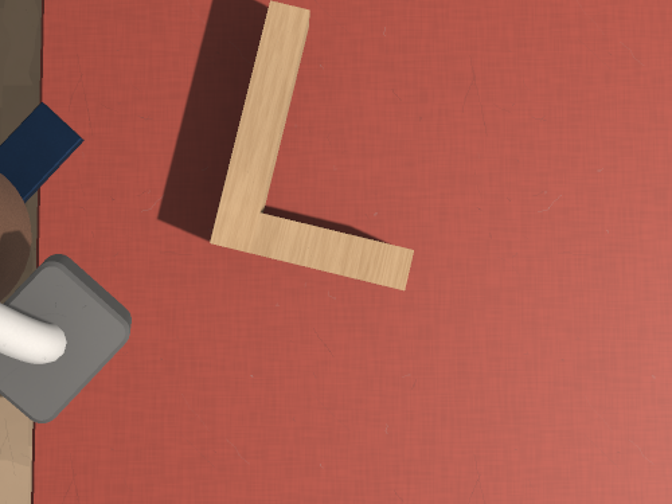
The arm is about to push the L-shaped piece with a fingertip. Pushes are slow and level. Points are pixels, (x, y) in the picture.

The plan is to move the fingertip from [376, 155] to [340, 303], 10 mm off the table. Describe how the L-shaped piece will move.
It slides, and turns clockwise by about 30° (seen from above).
